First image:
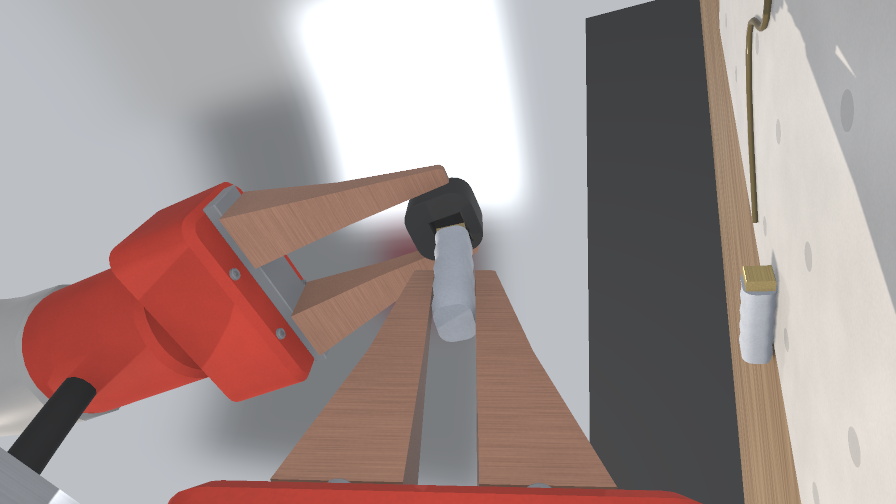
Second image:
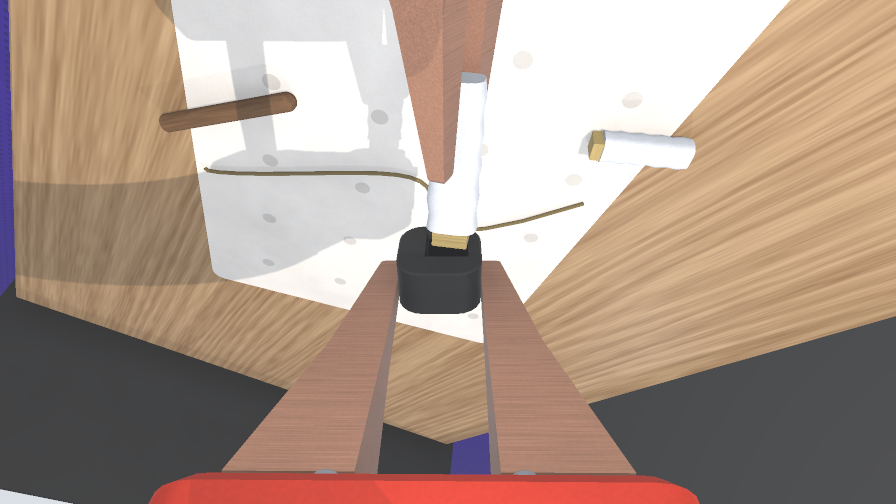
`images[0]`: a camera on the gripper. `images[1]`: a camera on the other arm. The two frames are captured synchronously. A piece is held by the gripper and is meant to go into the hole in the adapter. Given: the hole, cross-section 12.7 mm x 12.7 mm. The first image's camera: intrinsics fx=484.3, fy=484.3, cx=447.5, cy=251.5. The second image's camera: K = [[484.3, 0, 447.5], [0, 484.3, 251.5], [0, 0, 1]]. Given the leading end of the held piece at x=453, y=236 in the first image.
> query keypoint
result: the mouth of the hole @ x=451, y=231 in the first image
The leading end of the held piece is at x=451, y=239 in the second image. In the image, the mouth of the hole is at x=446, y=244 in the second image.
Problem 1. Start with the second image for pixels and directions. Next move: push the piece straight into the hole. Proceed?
No. Swing the piece's back end 2° left, pivoting on its tip. Roll it 9° counterclockwise, as seen from its back end. Move the piece 2 mm left. Then push it straight in.
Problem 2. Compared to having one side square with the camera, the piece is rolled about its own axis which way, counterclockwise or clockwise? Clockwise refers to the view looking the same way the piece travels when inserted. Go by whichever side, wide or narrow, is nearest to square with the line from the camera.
Clockwise
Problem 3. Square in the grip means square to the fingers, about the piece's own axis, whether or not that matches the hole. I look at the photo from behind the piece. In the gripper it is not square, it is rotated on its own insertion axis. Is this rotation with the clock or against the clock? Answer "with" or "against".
against
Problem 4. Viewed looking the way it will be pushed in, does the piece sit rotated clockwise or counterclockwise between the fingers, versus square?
counterclockwise
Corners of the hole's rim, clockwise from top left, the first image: x=430, y=224, x=459, y=213, x=471, y=239, x=443, y=249
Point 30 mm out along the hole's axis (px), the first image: x=448, y=273
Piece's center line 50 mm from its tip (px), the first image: x=455, y=319
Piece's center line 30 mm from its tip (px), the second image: x=455, y=152
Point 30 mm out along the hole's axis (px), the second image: x=445, y=160
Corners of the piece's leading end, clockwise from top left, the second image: x=438, y=229, x=469, y=232, x=465, y=249, x=432, y=245
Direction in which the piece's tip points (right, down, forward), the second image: [-0.03, 0.84, 0.55]
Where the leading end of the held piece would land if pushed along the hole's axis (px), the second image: x=451, y=243
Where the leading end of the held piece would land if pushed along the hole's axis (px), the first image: x=454, y=234
